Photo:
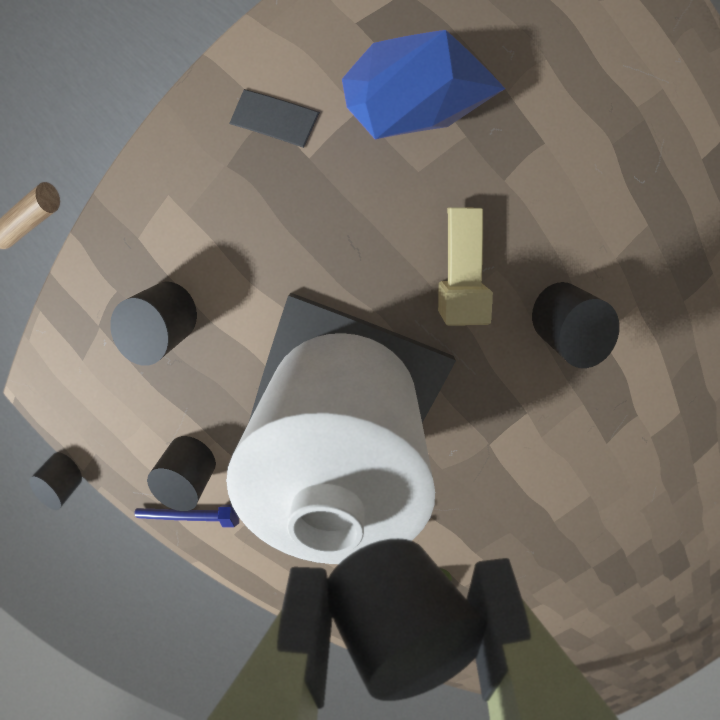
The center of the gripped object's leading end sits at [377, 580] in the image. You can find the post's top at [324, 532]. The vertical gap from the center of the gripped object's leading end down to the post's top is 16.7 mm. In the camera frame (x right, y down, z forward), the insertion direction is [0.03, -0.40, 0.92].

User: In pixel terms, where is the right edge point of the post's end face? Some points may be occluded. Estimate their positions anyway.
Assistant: [362, 535]
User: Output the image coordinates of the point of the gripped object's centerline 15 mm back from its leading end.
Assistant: [403, 621]
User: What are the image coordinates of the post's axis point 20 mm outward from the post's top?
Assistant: [317, 589]
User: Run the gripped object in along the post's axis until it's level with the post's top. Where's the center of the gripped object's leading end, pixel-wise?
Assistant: [377, 533]
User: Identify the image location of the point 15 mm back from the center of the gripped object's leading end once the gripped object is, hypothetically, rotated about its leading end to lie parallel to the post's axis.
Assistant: [377, 630]
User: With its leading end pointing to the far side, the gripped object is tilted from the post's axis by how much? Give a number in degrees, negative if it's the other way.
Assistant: 11
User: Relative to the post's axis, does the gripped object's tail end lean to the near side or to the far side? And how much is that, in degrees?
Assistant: near side, 11°
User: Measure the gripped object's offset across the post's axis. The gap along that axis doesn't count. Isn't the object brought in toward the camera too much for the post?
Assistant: Yes
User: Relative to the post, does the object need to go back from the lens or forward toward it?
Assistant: Back from the lens, 1 mm.
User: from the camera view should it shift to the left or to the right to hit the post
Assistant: to the left
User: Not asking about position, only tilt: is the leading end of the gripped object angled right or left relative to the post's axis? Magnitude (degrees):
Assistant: left, 22°
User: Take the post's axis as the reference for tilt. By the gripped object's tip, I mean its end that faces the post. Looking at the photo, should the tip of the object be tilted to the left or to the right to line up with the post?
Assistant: To the right.
